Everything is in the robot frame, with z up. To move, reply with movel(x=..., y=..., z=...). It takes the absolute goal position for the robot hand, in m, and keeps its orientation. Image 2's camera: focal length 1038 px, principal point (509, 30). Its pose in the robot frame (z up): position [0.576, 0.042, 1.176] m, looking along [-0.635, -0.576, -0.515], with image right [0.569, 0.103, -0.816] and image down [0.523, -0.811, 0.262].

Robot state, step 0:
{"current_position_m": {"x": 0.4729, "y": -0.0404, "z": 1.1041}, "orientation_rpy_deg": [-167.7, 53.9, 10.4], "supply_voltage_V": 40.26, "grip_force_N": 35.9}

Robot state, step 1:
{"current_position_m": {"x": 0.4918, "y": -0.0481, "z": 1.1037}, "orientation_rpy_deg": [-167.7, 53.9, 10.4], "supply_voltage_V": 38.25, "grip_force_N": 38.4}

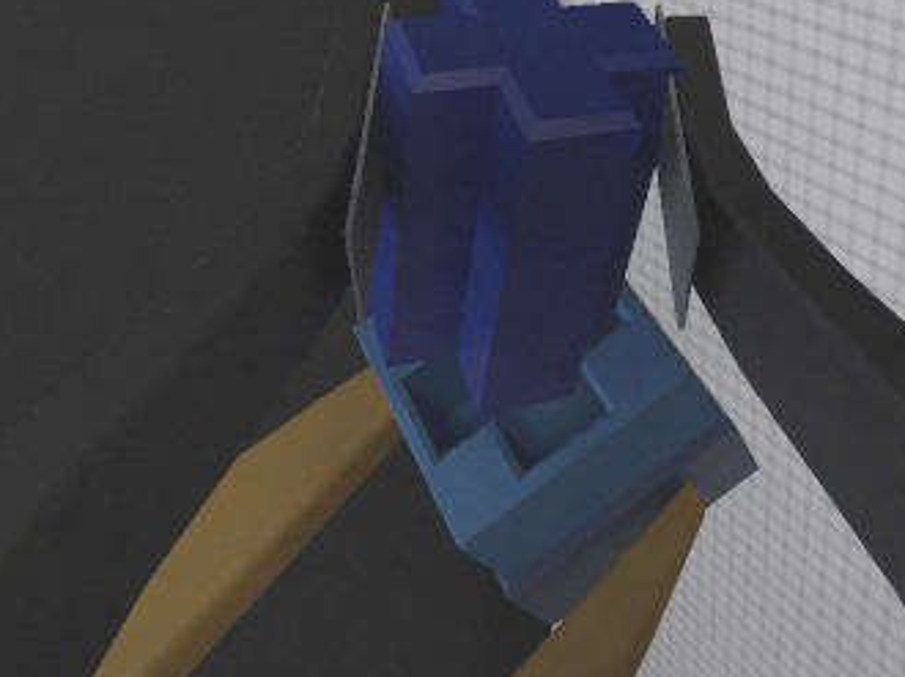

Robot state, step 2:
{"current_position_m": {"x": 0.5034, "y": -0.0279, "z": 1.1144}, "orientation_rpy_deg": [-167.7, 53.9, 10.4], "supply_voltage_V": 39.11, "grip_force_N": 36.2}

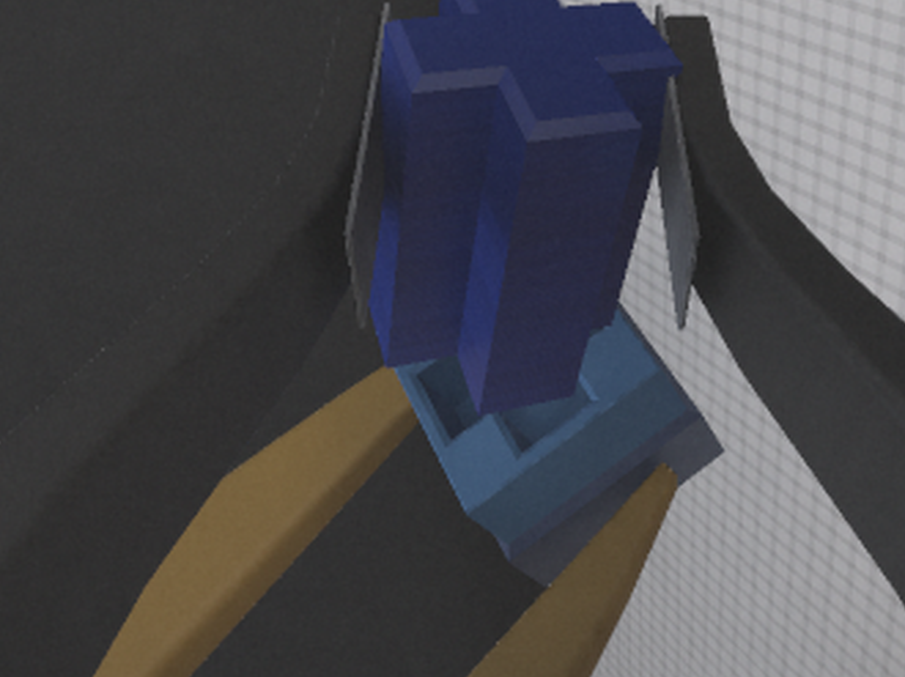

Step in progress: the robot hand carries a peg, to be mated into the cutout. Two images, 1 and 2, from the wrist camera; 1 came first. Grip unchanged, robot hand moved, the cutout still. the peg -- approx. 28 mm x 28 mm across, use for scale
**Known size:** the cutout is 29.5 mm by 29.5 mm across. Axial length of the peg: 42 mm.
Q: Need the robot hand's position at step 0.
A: {"x": 0.4729, "y": -0.0404, "z": 1.1041}

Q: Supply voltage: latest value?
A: 39.11 V
